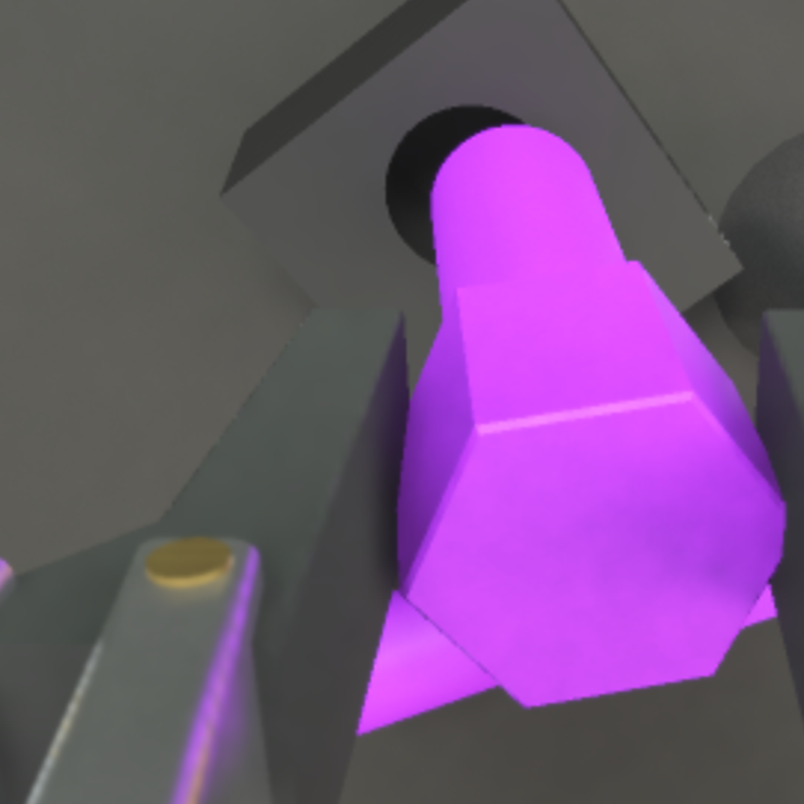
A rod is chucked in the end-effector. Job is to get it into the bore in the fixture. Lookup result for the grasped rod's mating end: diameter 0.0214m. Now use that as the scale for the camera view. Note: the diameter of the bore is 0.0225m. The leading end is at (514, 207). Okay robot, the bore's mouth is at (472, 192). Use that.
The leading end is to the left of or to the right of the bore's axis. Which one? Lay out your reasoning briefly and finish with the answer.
Leading end at (514, 207), bore at (472, 192)
Gap along the axis ≈ 1.8 mm
Pushed straight in, it lands at (513, 202)
Its miss has a component of 37.9 px right
Scale that way ≈ 7.68 px/mm
Offset = 37.9 / 7.68 = 4.9 mm
=> right
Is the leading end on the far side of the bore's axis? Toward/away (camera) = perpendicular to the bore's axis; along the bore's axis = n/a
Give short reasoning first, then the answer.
Leading end at (514, 207), bore at (472, 192)
Gap along the axis ≈ 1.8 mm
Pushed straight in, it lands at (513, 202)
Its miss has a component of 17.5 px to the far side
Scale that way ≈ 7.48 px/mm
Offset = 17.5 / 7.48 = 2.3 mm
=> yes
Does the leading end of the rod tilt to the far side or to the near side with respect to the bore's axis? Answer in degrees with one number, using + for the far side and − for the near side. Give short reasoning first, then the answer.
Leading end at (514, 207)
50 mm back along its center line: (560, 392)
If it were straight, that would be at (552, 370)
The difference has a component of 23.6 px to the far side
At about 9.25 px/mm, that's 23.6 / 9.25 = 2.6 mm
Its tail end leans asin(2.6 / 50) = 3° that way, so its leading end points to the near side
=> -3
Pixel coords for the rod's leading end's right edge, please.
(594, 192)
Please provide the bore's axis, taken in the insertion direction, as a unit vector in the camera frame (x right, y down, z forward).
[-0.13, -0.50, 0.86]
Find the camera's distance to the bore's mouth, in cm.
17.4 cm
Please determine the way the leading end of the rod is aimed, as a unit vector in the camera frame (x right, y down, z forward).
[-0.14, -0.54, 0.83]
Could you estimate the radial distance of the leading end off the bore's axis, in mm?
5.5 mm
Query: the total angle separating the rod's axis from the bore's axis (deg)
3 degrees
